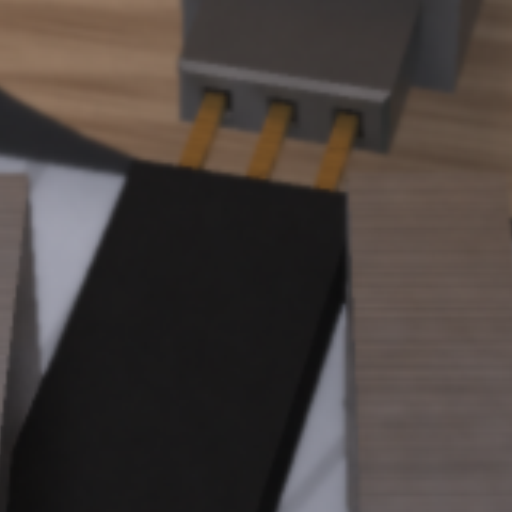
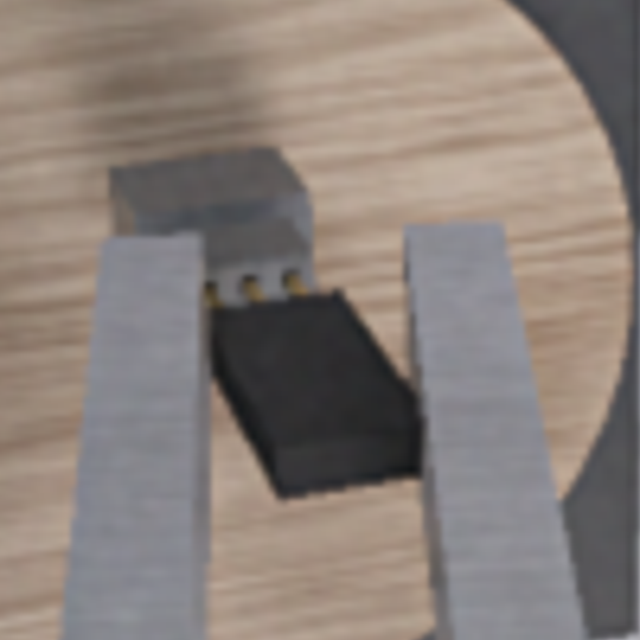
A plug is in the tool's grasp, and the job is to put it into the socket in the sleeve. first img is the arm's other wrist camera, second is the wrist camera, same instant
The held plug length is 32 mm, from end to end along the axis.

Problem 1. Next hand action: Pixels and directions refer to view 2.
It's lined up and straight, so push it straight in.

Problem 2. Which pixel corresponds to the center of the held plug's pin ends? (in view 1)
(282, 112)

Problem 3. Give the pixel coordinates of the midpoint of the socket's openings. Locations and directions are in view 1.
(282, 111)

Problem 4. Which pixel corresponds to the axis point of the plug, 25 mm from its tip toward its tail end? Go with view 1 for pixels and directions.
(155, 458)

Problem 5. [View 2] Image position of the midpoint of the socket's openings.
(249, 285)

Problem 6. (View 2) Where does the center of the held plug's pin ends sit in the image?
(249, 288)

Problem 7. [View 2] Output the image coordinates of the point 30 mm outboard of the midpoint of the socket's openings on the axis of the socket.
(349, 444)

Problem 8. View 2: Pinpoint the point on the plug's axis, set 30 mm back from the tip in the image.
(348, 448)

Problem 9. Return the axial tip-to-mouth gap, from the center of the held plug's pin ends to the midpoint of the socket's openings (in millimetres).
0 mm

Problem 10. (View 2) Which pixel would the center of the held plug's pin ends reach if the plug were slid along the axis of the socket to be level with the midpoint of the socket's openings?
(249, 287)

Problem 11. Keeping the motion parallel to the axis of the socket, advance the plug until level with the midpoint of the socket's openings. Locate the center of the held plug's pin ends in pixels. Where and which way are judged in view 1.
(282, 110)
